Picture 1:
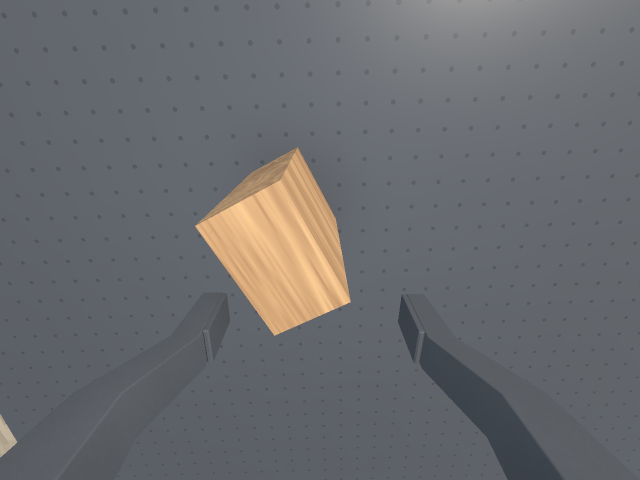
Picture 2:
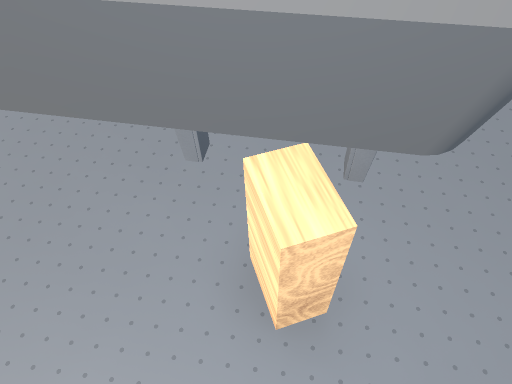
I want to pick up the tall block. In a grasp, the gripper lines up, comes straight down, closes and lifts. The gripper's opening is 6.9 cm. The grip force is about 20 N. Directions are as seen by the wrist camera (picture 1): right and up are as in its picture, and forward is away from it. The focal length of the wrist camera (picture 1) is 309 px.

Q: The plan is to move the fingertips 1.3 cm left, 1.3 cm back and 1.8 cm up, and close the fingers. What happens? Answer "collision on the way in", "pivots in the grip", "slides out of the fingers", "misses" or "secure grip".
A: secure grip

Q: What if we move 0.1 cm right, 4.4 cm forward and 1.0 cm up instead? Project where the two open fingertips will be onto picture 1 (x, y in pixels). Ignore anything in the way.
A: (254, 270) and (381, 271)
